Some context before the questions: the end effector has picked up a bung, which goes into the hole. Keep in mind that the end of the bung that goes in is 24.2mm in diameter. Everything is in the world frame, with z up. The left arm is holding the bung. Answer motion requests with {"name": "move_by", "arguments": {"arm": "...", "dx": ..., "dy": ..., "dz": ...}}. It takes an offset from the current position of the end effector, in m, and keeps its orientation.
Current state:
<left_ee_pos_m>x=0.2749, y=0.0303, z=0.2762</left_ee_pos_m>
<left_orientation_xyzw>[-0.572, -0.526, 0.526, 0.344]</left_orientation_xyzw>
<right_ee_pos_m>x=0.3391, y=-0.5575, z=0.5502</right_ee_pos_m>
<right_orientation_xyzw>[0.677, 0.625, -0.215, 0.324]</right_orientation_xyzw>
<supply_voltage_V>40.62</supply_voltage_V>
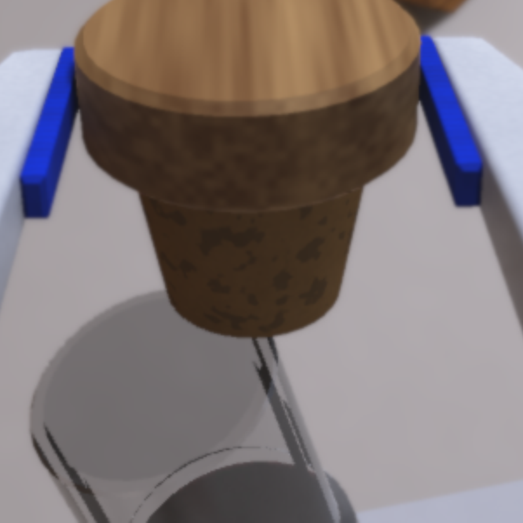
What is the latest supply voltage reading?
40.62 V
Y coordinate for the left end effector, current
0.0303
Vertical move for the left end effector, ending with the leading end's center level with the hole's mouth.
{"name": "move_by", "arguments": {"arm": "left", "dx": 0.0000, "dy": 0.0000, "dz": -0.0045}}
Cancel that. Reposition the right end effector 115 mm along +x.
{"name": "move_by", "arguments": {"arm": "right", "dx": 0.1150, "dy": 0.0000, "dz": 0.0000}}
